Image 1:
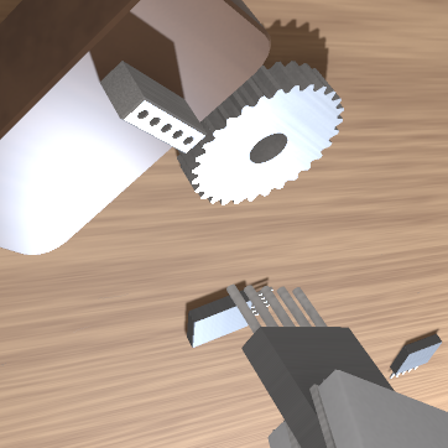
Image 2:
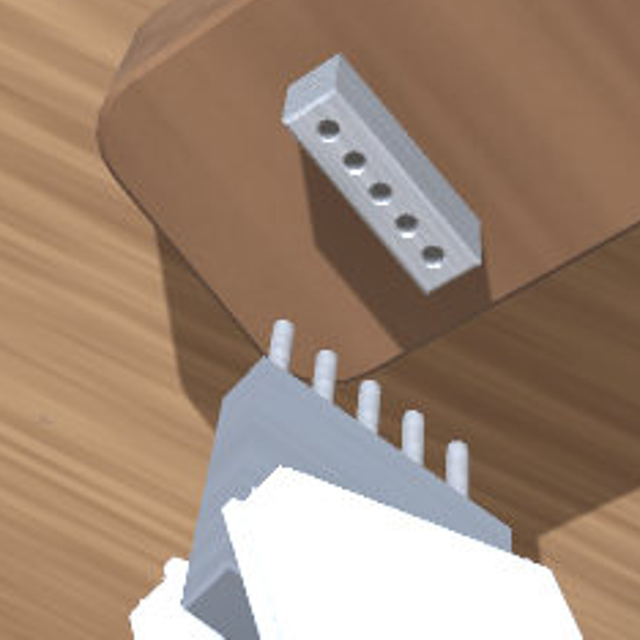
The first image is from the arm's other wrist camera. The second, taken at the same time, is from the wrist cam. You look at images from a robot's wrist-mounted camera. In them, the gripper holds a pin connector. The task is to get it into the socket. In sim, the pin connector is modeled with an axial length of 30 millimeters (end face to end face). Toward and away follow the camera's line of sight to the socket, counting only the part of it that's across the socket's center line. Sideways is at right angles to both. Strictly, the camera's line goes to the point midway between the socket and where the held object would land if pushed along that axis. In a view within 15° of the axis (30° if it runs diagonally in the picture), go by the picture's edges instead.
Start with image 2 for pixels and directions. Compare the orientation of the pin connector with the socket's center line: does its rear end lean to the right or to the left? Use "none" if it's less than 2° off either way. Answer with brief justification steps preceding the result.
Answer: Tip at [370, 388]
10 mm back along its center line: [363, 473]
If it were straight, that would be at [365, 465]
The difference has a component of 1.9 px to the left
At about 16.76 px/mm, that's 1.9 / 16.76 = 0.1 mm
Its rear end leans asin(0.1 / 10) = 1° that way, so its tip points to the right
=> none
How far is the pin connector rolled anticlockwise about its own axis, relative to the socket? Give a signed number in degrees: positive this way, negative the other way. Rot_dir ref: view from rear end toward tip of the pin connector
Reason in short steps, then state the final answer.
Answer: Across its tip, its midline runs from [276, 323] to [465, 455]
Matched to the socket, that would run from [298, 305] to [441, 471]
So it's rolled about 16° anticlockwise
=> 16
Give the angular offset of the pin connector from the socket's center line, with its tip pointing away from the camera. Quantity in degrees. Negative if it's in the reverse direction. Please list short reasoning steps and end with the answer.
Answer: Tip at [370, 388]
10 mm back along its center line: [363, 473]
If it were straight, that would be at [365, 465]
The difference has a component of 9.2 px further from the camera
At about 13.74 px/mm, that's 9.2 / 13.74 = 0.7 mm
Its rear end leans asin(0.7 / 10) = 4° that way, so its tip points nearer to the camera
=> -4
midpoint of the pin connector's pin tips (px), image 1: [264, 288]
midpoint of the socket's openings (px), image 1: [166, 128]
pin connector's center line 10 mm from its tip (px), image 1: [301, 344]
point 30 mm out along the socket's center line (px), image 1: [251, 267]
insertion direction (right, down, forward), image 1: [-0.36, -0.71, 0.61]
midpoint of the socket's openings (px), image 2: [380, 193]
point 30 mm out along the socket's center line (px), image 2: [370, 359]
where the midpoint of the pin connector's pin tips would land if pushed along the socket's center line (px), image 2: [381, 195]
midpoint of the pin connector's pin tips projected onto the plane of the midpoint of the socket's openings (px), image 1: [166, 127]
